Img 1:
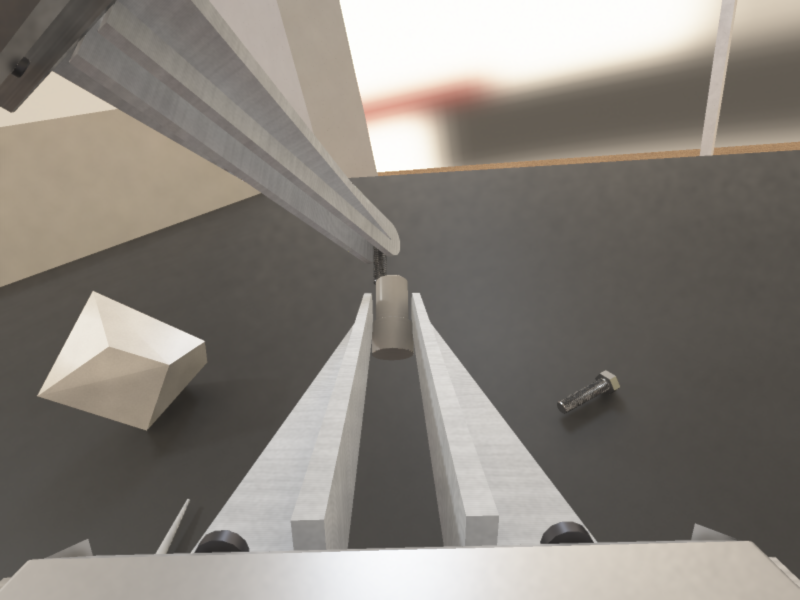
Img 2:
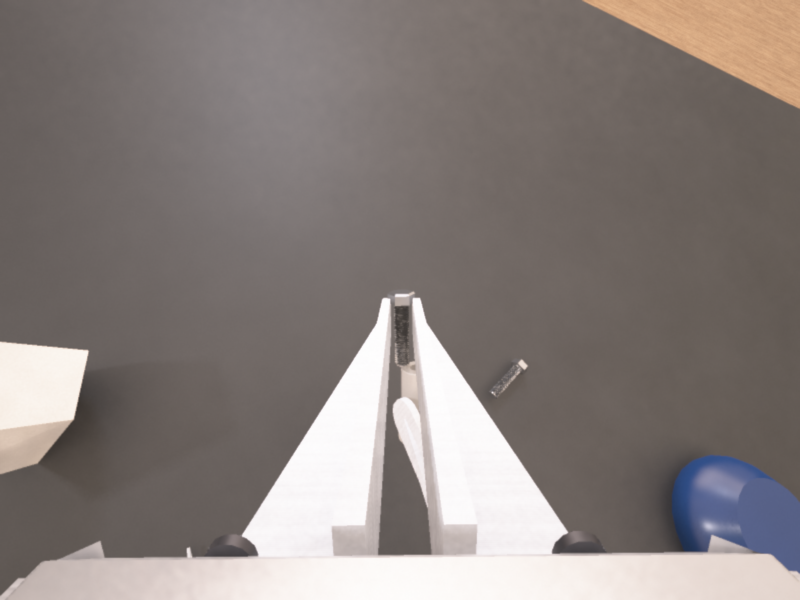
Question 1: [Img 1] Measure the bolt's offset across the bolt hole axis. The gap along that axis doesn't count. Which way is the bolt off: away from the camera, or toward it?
away
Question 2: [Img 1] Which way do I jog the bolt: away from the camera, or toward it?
toward
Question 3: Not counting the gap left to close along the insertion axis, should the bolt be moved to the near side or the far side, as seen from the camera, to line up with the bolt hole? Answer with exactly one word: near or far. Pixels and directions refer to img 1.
near
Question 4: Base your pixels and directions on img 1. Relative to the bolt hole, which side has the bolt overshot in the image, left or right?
Left
